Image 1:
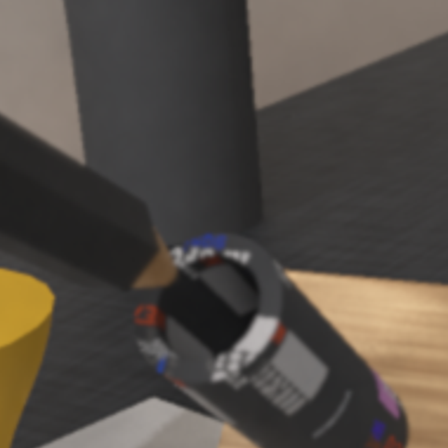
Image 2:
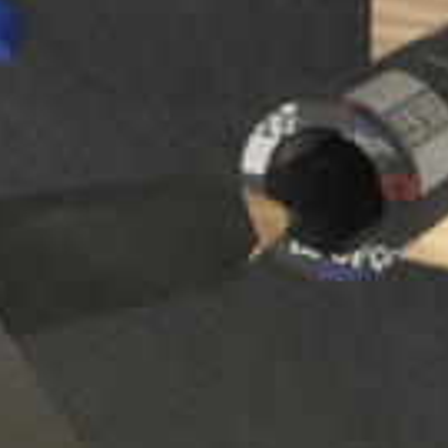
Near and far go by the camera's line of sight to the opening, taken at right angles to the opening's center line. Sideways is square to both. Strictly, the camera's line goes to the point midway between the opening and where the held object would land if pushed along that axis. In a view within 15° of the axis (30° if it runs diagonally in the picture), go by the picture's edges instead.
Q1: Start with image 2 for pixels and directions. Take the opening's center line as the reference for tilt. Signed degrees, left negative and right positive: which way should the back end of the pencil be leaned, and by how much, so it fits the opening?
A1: +4°

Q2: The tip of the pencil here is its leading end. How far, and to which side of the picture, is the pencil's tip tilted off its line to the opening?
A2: 4° to the right

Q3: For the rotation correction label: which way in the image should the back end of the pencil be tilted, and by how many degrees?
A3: Right, 4°

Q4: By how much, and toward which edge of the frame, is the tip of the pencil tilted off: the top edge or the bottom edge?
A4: 10° toward the bottom edge
